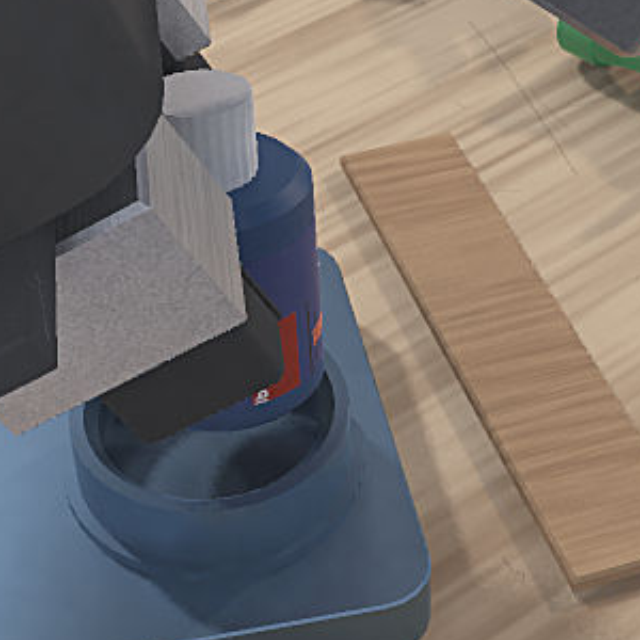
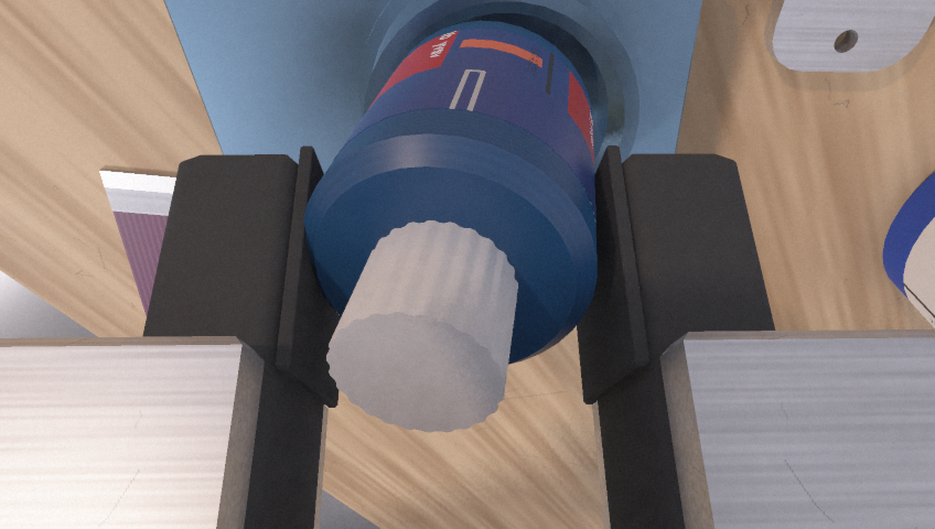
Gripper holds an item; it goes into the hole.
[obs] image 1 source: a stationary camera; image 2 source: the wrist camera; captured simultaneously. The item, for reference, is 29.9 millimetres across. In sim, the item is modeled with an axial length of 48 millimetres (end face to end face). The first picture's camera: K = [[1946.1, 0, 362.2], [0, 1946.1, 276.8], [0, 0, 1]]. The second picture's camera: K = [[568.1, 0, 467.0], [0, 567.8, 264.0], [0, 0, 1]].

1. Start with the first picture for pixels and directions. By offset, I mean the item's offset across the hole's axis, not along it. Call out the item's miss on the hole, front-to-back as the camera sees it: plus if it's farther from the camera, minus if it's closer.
+2.3 mm
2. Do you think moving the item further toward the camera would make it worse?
No
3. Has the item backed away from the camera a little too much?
Yes
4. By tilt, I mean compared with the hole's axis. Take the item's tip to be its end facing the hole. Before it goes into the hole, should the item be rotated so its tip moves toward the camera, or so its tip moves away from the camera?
It should be rotated so its tip moves away from the camera.
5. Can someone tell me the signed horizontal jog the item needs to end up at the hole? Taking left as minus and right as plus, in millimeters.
-2.7 mm
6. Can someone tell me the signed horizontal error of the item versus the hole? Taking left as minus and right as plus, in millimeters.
+2.7 mm
